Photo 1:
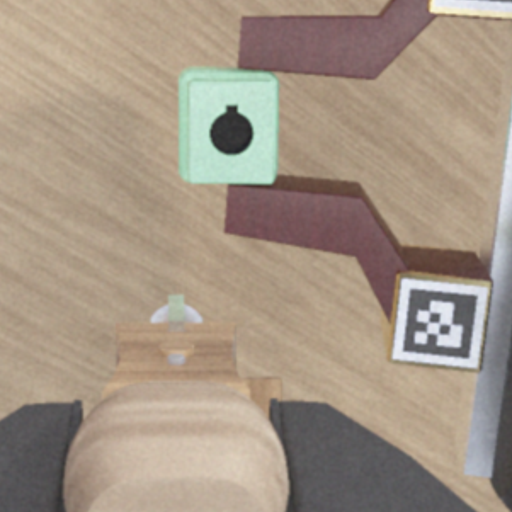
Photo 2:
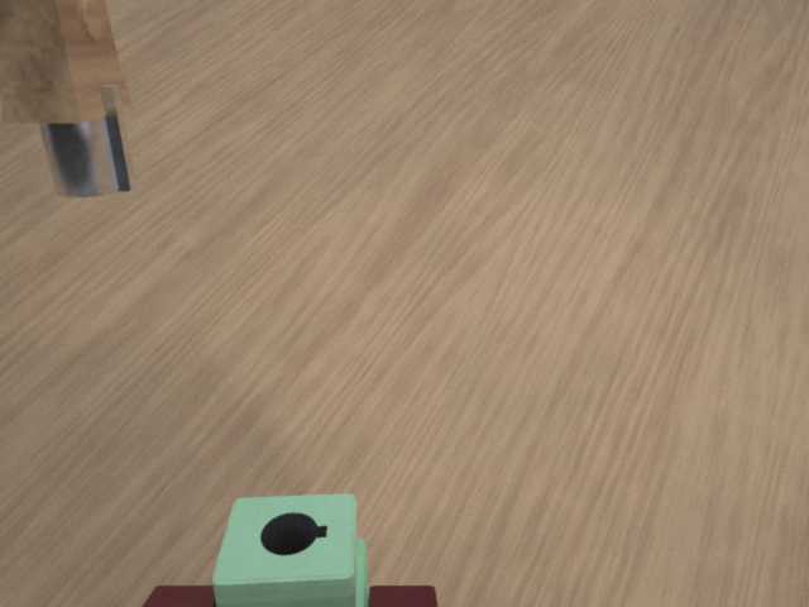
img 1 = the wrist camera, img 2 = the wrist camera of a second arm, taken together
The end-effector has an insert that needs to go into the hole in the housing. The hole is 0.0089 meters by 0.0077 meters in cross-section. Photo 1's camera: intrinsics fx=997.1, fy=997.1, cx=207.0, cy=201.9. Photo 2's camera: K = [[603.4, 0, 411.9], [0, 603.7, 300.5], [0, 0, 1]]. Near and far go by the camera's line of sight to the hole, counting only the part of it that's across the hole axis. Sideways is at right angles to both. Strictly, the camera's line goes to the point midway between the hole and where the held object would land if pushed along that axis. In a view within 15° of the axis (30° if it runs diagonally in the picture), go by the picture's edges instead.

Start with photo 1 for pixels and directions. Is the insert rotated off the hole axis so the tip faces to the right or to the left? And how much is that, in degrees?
0°

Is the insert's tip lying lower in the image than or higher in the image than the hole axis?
Lower

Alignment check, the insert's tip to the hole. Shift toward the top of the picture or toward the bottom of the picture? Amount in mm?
20.8 mm up

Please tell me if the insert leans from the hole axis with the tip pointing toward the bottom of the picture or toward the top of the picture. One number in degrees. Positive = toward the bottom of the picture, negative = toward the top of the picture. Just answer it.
0
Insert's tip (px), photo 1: (176,330)
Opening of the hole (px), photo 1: (231,133)
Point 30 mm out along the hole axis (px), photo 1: (243,157)
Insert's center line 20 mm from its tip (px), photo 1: (176,385)
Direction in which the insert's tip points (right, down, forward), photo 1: [-0.03, -0.18, 0.98]
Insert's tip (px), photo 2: (90,190)
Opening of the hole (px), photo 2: (289,533)
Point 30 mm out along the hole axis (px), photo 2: (270,337)
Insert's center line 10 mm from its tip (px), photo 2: (71,100)
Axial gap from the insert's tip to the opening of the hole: 45.0 mm
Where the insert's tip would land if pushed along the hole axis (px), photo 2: (154,490)
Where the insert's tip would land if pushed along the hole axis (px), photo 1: (176,251)
